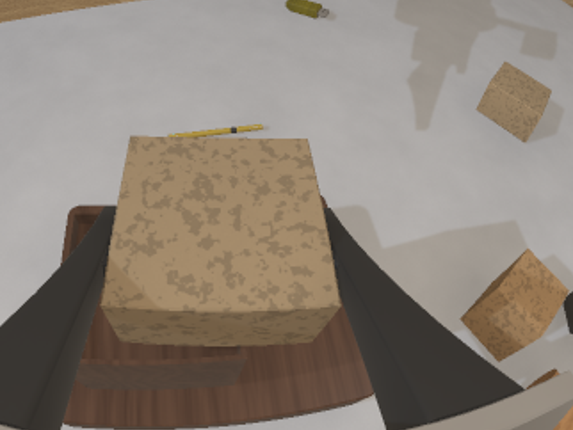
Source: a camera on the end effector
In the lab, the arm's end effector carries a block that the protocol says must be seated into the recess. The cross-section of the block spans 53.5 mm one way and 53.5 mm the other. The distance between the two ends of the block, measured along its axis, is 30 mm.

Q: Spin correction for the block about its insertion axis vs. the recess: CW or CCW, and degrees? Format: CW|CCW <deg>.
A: CCW 5

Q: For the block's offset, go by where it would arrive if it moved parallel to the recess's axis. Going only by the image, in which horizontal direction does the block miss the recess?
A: Rightward

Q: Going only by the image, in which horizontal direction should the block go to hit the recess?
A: Leftward

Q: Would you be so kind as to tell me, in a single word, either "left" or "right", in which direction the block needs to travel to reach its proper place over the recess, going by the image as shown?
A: left
